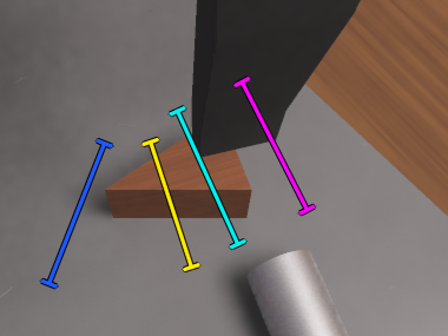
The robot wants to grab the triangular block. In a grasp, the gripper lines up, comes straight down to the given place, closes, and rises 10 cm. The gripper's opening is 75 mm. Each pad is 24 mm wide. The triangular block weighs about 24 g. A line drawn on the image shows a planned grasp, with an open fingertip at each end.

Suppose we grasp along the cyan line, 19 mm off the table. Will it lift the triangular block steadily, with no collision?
Yes
